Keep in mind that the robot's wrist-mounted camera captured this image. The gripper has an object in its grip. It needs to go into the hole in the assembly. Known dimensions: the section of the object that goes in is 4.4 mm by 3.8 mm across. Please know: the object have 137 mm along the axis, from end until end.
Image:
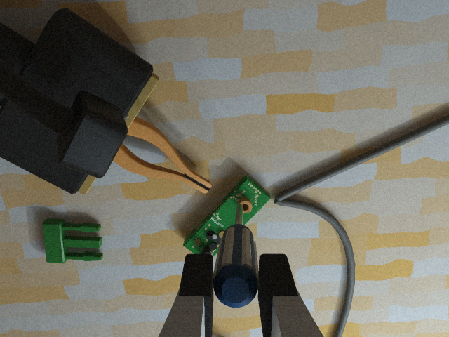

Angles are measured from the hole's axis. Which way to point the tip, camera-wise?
Toward the camera.
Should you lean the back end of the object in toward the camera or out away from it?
away
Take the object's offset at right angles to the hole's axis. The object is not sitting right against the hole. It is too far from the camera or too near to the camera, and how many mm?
Too near to the camera, by 7 mm.
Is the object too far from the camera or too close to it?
Too close to the camera, by 7 mm.
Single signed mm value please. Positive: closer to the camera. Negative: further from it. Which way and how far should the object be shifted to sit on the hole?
-7
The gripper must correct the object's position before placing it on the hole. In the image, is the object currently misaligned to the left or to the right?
To the left
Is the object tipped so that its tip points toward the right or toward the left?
Its tip points toward the right.
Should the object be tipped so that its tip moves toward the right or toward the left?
Its tip should move toward the left.
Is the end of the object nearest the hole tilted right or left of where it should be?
right
